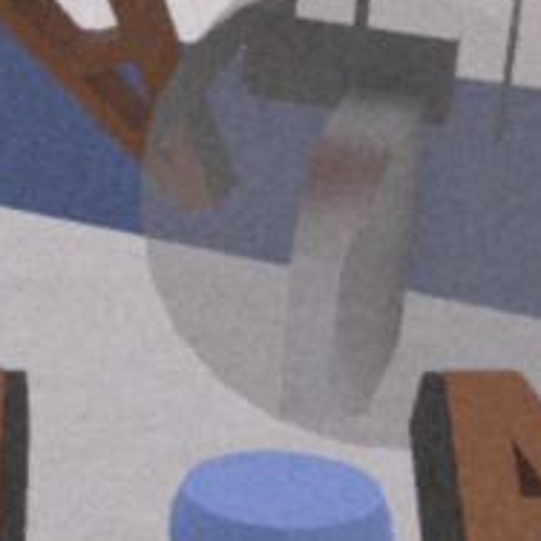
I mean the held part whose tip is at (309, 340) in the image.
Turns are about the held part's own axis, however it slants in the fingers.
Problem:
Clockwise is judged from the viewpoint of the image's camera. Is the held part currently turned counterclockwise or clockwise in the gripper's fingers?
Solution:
Clockwise
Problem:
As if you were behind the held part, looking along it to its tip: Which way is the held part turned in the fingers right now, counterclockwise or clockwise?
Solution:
Counterclockwise
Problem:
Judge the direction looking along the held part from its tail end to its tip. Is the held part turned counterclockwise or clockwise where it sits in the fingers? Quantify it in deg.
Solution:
Counterclockwise, 24°
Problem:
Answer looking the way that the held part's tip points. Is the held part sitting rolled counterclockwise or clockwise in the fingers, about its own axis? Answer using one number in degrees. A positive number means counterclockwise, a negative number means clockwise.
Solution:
24
